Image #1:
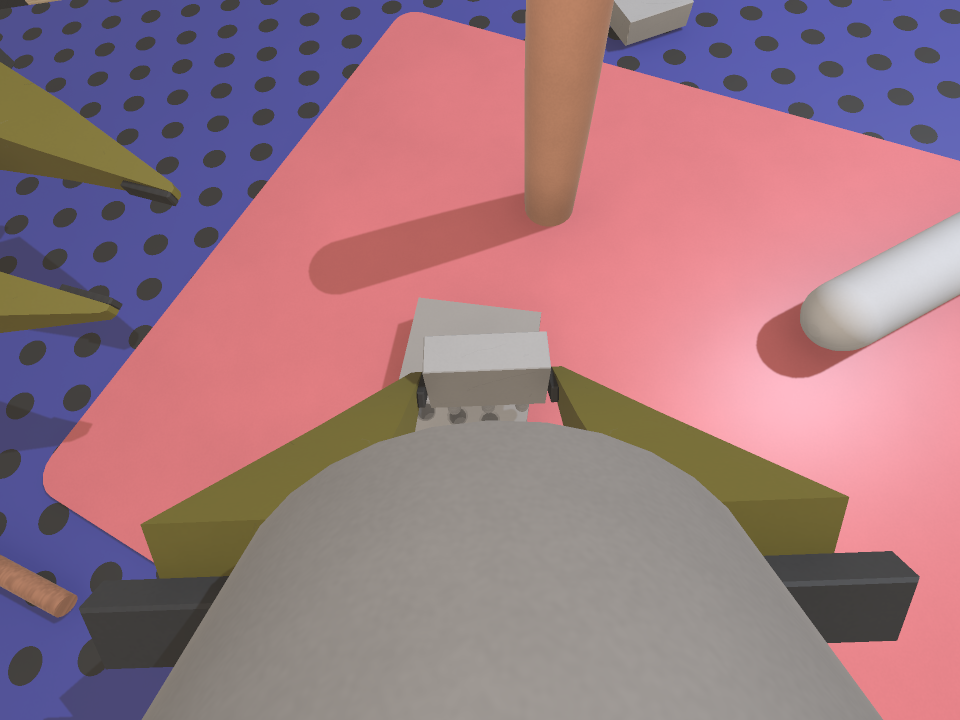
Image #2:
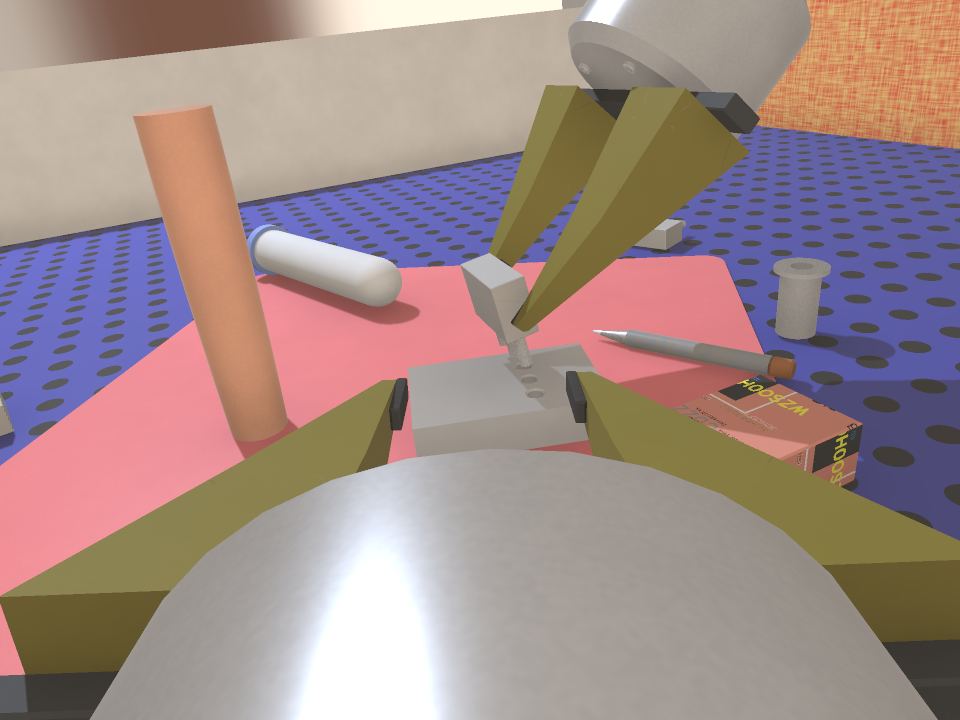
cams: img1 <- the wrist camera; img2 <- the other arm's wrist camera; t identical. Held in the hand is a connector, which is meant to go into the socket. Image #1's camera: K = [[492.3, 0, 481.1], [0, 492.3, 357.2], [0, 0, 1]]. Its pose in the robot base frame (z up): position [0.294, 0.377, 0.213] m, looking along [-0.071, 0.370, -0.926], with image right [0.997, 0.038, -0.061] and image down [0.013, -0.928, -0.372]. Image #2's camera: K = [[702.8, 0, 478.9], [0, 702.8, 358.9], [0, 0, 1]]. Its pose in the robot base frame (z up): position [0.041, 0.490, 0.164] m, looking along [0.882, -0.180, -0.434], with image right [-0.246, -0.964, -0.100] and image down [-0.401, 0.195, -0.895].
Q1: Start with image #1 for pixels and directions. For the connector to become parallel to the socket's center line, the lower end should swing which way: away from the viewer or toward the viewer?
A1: Away
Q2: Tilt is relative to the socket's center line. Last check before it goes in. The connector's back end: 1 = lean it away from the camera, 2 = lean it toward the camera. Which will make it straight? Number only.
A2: 2
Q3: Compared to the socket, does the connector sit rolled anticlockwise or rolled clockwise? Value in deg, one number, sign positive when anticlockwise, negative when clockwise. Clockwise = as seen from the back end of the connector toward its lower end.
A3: 12
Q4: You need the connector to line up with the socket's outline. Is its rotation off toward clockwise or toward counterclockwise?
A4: It's off toward counterclockwise.
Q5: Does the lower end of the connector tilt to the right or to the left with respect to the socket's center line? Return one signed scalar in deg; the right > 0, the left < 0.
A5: -4
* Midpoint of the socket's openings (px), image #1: [457, 415]
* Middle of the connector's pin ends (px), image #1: [488, 407]
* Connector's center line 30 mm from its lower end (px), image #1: [486, 362]
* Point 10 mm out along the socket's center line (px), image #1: [454, 408]
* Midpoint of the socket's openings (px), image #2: [529, 378]
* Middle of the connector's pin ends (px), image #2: [515, 353]
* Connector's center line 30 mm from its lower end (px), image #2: [494, 285]
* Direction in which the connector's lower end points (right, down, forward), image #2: [0.28, 0.85, 0.44]
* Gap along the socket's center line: 6.3 mm
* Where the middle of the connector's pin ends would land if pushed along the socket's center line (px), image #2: [516, 367]
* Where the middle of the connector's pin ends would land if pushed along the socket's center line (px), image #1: [489, 412]
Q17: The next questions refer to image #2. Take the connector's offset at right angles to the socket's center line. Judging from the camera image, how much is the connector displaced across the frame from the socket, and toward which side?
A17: 4.6 mm toward the left
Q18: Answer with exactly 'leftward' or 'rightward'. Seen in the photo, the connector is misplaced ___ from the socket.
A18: leftward
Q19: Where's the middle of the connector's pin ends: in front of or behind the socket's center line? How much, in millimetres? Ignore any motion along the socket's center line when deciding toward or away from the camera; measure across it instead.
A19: Behind, 10.7 mm
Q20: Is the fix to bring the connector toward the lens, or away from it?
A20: Toward the lens, 10.7 mm.
